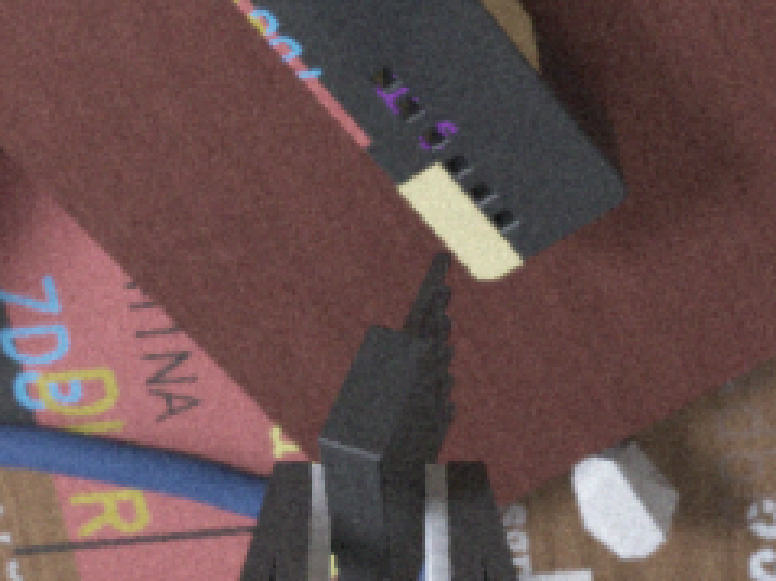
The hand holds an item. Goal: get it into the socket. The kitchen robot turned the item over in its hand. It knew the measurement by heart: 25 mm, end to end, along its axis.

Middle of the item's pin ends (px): (446, 334)
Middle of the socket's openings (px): (446, 152)
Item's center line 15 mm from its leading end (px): (396, 454)
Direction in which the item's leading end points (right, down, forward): [0.36, -0.64, 0.68]
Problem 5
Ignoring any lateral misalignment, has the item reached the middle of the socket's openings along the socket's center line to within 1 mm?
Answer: No
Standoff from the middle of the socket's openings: 37.3 mm
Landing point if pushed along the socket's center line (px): (435, 144)
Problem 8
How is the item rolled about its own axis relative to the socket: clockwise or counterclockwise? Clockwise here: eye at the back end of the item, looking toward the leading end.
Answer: Clockwise
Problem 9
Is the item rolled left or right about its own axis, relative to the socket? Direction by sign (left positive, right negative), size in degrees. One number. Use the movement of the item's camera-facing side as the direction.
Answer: -37
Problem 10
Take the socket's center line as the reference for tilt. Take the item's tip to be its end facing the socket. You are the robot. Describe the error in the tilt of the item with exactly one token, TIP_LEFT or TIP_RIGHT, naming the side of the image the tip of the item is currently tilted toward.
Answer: TIP_RIGHT
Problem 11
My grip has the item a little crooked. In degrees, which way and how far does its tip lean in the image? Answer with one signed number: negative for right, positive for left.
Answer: -22°
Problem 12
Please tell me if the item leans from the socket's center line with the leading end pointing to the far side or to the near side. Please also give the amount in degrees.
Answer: 15° to the near side
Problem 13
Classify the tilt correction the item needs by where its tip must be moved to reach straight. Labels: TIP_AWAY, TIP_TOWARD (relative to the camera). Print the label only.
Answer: TIP_AWAY
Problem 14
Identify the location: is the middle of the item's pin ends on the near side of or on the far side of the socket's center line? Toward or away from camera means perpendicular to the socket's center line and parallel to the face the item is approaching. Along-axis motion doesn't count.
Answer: Near side
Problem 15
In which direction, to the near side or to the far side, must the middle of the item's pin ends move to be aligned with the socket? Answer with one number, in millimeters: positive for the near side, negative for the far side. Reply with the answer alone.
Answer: -1.2
